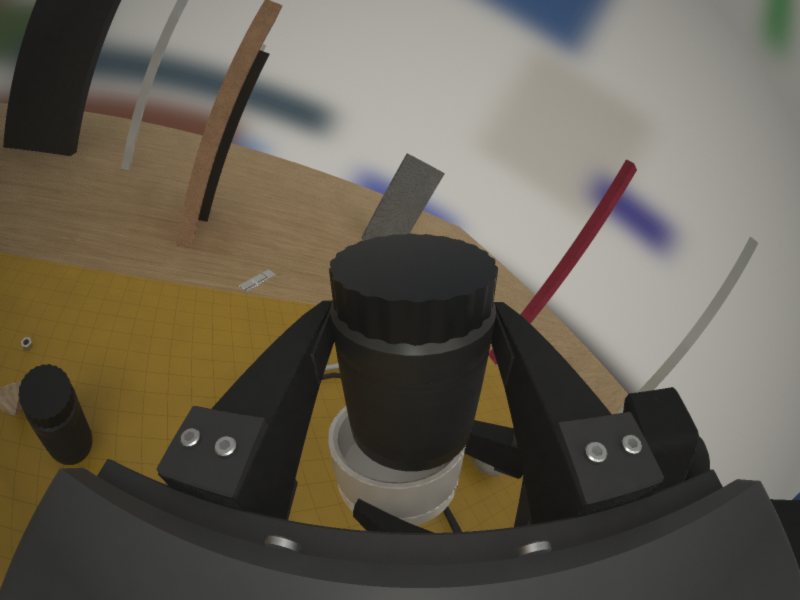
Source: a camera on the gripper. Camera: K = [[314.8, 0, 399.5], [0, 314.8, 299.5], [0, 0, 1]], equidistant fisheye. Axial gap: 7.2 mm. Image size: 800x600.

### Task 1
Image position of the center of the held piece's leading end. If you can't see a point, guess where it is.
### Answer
(411, 422)
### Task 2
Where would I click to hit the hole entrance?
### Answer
(397, 431)
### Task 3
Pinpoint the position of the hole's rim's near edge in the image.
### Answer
(395, 479)
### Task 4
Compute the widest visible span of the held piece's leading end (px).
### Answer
110 px
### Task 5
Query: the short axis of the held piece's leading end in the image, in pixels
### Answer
85 px
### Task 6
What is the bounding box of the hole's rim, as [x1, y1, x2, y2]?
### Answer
[337, 394, 457, 479]
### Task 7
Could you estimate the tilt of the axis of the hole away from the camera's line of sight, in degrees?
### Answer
44 deg
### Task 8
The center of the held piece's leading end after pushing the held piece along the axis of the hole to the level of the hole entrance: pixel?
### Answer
(411, 433)
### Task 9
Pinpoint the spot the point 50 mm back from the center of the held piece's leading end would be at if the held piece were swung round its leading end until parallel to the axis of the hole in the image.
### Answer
(414, 314)
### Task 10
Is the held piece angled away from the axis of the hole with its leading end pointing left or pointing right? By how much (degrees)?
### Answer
right, 1 deg
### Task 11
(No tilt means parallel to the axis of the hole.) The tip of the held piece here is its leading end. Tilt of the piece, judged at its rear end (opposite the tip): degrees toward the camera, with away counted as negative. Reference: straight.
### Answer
8°
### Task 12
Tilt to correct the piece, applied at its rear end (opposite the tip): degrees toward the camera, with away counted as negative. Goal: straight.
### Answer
-8°
